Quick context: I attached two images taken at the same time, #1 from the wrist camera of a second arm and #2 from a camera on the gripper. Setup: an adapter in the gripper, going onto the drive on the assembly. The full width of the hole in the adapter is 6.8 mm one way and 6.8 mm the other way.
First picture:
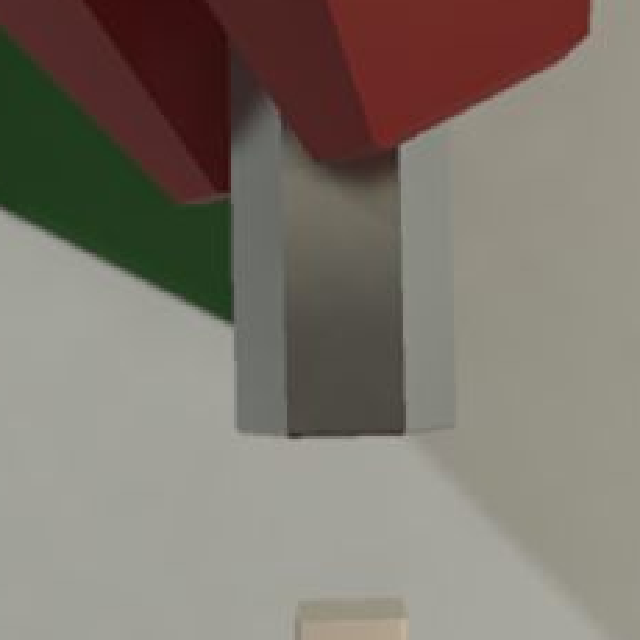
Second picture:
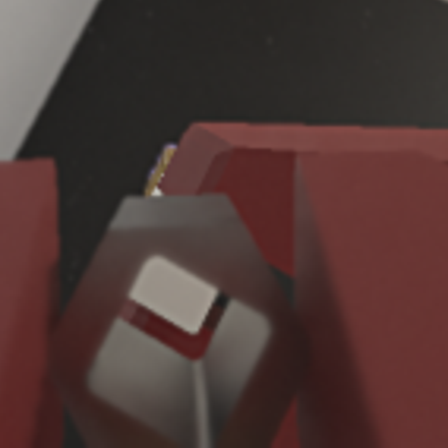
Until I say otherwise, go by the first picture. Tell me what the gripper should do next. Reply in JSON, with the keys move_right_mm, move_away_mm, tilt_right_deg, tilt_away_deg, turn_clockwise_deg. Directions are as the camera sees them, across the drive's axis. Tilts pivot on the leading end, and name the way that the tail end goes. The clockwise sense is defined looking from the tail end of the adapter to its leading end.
{"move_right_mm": 0.0, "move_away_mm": -0.1, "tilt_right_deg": 0, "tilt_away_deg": 0, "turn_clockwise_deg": 0}
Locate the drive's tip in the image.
(350, 609)
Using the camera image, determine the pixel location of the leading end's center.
(346, 431)
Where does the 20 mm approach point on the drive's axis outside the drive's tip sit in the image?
(342, 268)
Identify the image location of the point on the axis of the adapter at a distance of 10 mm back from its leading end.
(342, 262)
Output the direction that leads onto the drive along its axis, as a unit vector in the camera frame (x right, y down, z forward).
[0.02, 1.00, -0.05]
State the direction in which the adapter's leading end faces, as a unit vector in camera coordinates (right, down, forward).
[0.02, 1.00, -0.05]
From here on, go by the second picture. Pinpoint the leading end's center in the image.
(177, 288)
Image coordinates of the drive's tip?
(178, 270)
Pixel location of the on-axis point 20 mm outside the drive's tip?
(178, 308)
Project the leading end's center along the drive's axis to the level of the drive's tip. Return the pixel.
(177, 270)
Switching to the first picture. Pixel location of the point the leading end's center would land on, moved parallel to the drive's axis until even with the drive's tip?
(350, 609)
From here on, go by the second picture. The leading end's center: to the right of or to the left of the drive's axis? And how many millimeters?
0.0 mm
